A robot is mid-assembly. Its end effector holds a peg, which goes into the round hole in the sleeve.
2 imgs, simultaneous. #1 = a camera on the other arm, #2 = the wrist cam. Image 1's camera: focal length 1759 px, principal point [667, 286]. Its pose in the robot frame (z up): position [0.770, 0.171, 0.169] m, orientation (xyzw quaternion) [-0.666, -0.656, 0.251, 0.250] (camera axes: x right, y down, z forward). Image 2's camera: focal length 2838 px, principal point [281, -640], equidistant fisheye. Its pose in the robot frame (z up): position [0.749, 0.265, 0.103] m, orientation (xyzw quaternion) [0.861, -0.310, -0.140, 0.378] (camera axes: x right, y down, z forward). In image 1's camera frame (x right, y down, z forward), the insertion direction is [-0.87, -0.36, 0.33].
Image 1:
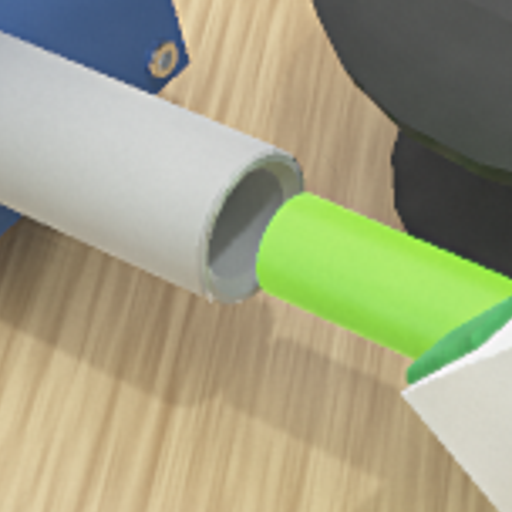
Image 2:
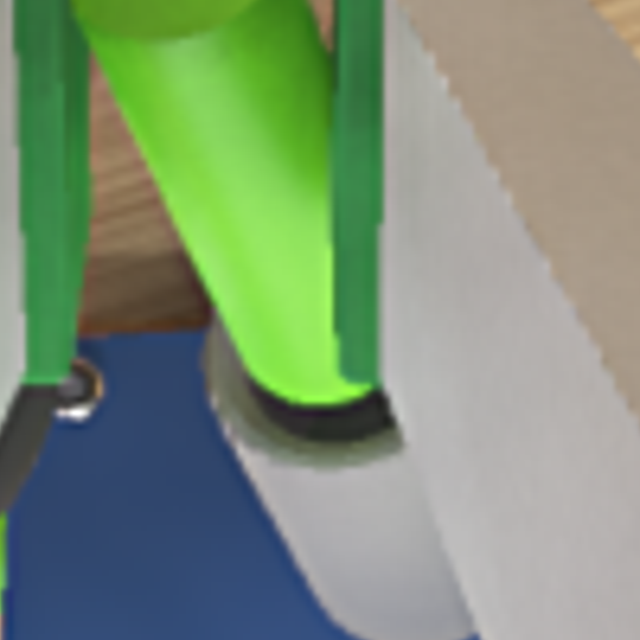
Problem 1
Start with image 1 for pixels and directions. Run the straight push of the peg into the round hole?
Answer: Yes. It's lined up and straight, so push it straight in.
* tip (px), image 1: [291, 244]
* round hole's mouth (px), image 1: [255, 228]
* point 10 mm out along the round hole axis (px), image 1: [329, 261]
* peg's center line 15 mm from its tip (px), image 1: [405, 295]
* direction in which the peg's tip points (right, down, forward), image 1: [-0.87, -0.36, 0.33]
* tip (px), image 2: [324, 320]
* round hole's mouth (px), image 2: [336, 348]
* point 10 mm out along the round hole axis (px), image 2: [311, 289]
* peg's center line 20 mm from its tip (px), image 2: [270, 190]
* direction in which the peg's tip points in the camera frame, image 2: [0.17, 0.67, 0.73]
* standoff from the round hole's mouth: 4.9 mm
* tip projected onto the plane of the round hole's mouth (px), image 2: [336, 348]
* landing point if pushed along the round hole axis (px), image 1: [255, 228]
